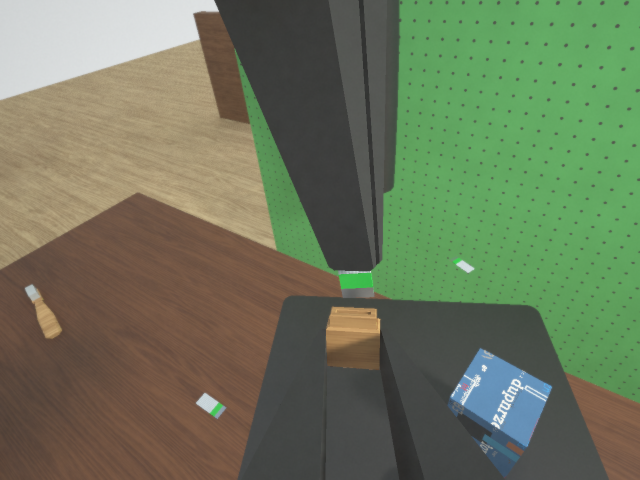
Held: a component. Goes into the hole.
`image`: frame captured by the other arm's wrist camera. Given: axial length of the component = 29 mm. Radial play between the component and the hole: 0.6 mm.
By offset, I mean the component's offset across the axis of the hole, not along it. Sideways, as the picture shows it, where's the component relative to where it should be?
Too far right
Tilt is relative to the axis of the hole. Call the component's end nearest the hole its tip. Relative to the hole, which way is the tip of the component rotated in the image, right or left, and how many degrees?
Right, 8.2 degrees
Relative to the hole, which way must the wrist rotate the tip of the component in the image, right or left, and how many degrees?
Left, 8.2 degrees
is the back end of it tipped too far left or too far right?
left
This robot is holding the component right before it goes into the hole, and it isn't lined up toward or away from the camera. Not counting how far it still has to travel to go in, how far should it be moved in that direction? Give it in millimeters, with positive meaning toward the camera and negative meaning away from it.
-2.5 mm
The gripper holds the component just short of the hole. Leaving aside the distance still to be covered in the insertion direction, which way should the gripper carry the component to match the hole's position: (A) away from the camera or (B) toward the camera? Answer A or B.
A
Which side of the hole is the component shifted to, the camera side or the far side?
The camera side, 2.5 mm.
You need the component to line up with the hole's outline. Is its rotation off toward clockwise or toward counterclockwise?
It's off toward clockwise.
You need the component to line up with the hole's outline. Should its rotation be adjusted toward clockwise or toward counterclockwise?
It should be adjusted toward counterclockwise.
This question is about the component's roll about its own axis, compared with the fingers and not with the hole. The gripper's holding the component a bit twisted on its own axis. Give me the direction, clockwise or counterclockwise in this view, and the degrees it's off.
Counterclockwise, 15.9°
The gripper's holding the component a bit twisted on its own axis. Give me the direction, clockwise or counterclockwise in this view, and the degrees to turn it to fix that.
Clockwise, 15.9°
